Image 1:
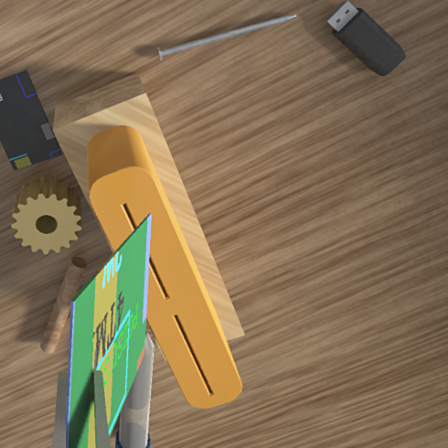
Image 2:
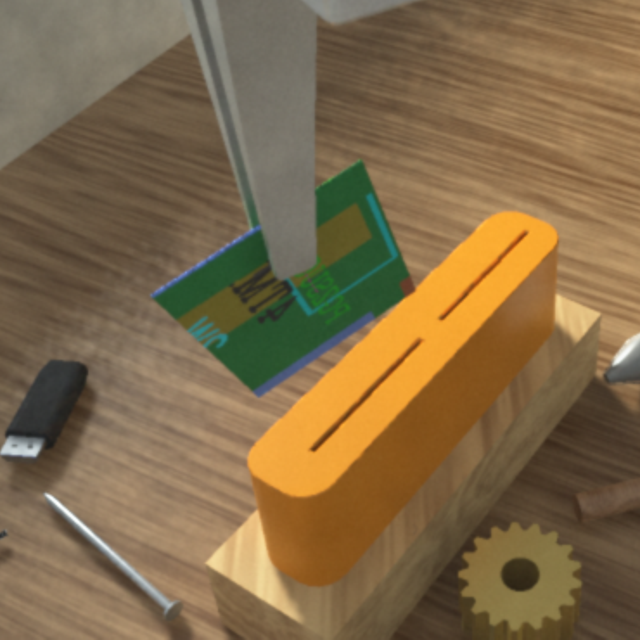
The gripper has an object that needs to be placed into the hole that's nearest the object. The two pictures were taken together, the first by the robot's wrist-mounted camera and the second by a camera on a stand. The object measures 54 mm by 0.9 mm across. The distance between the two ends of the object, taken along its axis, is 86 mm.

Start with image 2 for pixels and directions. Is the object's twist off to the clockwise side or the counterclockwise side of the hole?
clockwise

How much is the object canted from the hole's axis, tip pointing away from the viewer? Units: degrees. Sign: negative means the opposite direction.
+26

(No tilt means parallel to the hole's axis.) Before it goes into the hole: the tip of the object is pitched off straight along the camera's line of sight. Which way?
Away from the lens

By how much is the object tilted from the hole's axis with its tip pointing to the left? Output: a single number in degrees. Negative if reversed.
-9

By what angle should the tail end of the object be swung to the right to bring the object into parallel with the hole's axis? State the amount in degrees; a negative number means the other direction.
+9

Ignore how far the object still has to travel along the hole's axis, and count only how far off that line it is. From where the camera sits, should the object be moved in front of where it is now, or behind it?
behind

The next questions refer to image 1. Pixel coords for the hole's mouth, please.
(146, 253)

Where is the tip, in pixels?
(146, 283)

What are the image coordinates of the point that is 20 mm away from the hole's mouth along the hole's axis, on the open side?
(152, 283)

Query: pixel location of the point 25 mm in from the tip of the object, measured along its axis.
(131, 310)

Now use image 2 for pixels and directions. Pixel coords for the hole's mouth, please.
(369, 392)

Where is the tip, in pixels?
(338, 342)

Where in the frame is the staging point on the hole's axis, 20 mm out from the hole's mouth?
(364, 347)

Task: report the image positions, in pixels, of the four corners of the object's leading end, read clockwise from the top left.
(261, 392), (411, 291), (412, 293), (263, 395)

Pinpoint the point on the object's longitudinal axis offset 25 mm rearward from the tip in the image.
(319, 315)

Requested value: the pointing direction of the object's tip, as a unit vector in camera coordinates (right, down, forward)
[0.04, 0.39, 0.92]

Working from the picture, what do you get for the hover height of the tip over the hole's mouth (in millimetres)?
31.9

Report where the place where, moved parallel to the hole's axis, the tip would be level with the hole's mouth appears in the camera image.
(347, 415)

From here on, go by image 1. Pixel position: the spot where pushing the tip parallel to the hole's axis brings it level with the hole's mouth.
(137, 233)

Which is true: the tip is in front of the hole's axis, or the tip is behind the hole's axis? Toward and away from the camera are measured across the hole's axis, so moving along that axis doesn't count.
in front
